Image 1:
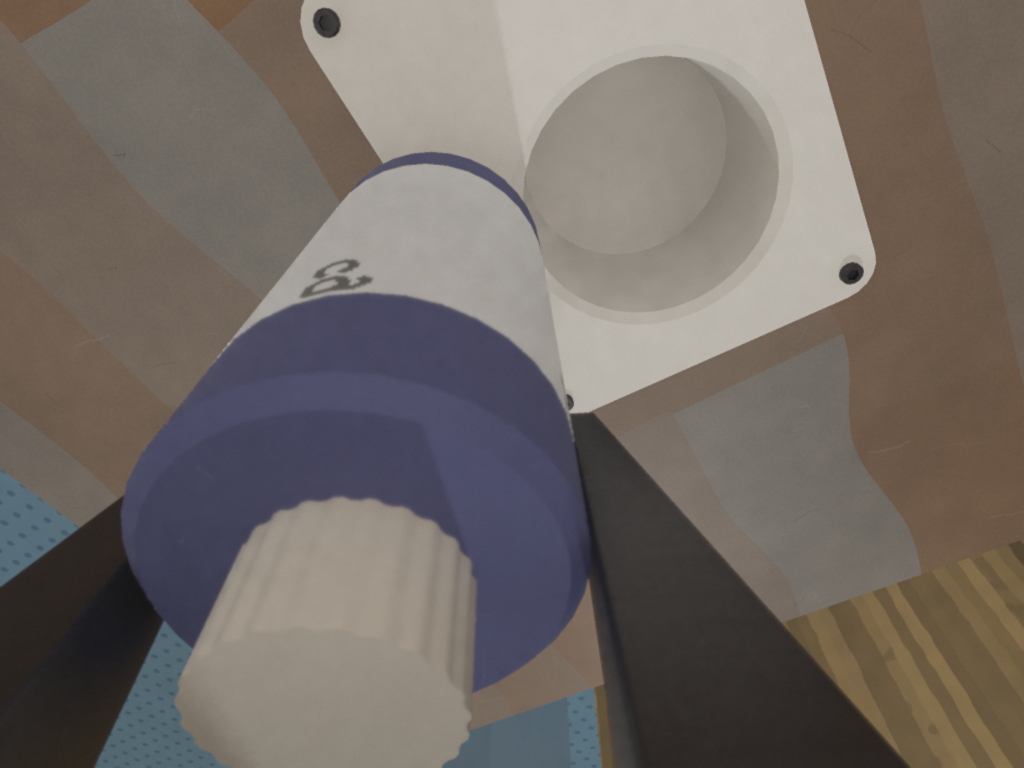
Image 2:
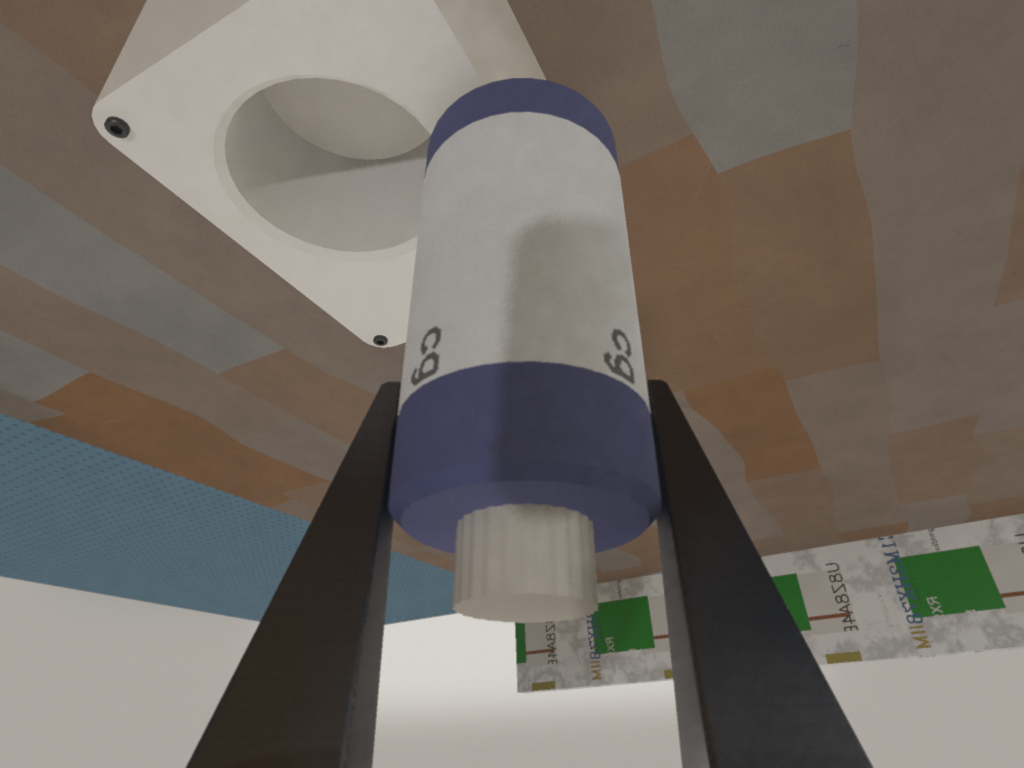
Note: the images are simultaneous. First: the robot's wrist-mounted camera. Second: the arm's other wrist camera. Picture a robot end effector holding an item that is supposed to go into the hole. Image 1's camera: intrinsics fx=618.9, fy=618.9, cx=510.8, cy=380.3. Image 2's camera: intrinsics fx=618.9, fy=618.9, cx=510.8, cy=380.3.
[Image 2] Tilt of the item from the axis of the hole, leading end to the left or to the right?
right
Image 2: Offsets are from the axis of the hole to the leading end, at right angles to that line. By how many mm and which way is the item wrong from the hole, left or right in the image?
41.2 mm right
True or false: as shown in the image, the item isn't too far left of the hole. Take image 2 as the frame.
True
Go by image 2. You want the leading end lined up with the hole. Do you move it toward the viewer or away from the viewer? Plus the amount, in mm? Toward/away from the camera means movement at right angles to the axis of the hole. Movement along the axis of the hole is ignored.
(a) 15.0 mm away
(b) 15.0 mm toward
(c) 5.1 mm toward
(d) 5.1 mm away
a
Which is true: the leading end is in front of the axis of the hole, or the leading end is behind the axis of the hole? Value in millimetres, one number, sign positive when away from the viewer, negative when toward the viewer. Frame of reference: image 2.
-15.0
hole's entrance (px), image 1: (650, 200)
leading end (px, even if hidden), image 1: (438, 256)
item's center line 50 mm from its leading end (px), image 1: (407, 384)
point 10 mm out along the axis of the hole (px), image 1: (659, 215)
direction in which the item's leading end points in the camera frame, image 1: [-0.02, -0.52, 0.85]
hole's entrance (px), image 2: (339, 183)
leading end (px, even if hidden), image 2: (521, 159)
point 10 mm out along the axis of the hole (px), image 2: (334, 213)
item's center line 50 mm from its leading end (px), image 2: (523, 344)
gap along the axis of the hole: 3.7 mm
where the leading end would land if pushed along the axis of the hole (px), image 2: (520, 148)
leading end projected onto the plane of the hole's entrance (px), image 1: (440, 250)
